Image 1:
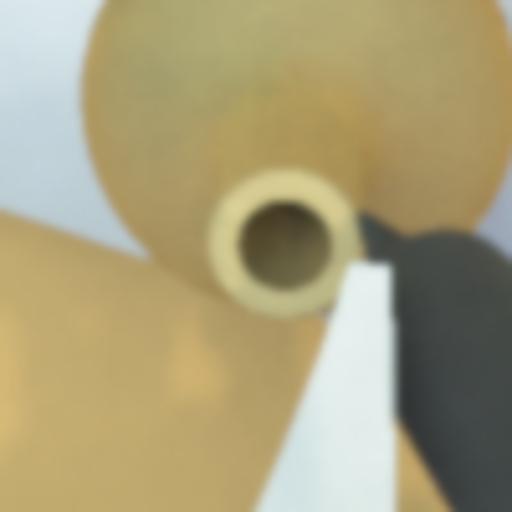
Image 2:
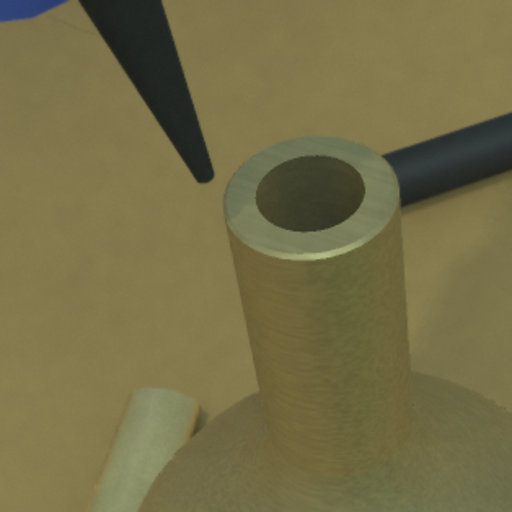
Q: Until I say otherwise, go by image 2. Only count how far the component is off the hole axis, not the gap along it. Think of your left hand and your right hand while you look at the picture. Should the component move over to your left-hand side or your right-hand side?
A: It should move over to the right-hand side.

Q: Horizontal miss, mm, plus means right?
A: -9.2 mm

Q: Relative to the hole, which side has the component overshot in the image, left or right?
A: Left

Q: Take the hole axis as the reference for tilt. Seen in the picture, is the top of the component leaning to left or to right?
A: left

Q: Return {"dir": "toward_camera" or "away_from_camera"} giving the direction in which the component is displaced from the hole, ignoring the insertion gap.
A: {"dir": "toward_camera"}

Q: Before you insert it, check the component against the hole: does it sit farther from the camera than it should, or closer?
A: Closer
